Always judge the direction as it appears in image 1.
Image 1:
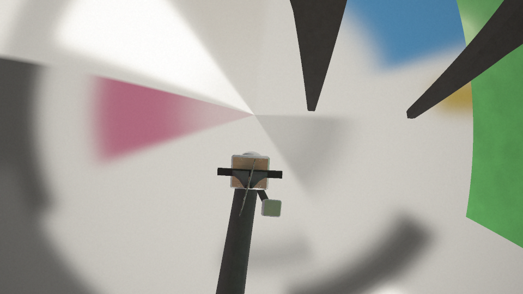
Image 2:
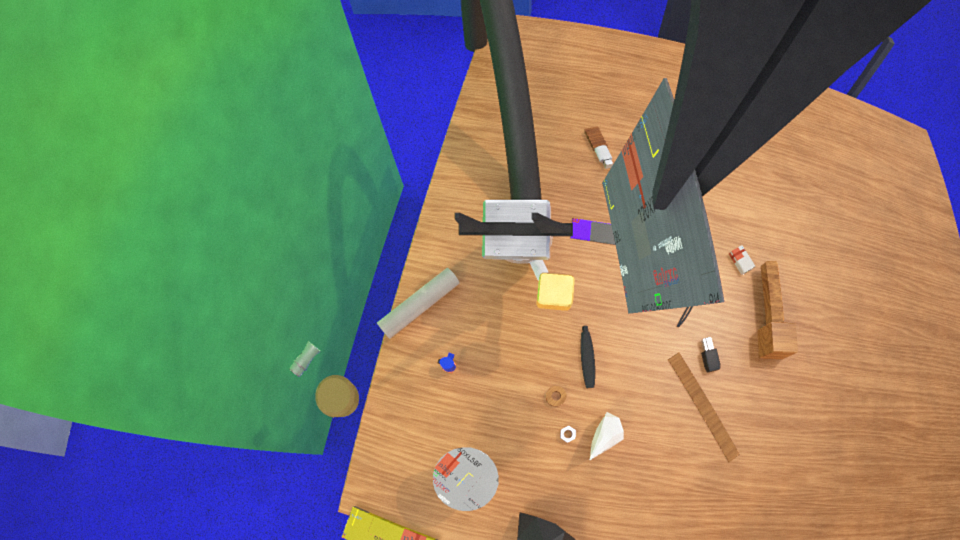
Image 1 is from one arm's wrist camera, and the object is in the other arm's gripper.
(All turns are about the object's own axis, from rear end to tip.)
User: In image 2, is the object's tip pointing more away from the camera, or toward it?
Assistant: away

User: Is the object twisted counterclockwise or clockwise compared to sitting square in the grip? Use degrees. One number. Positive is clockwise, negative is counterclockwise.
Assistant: 12

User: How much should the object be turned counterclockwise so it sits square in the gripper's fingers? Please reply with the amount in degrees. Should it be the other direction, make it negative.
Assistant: 12
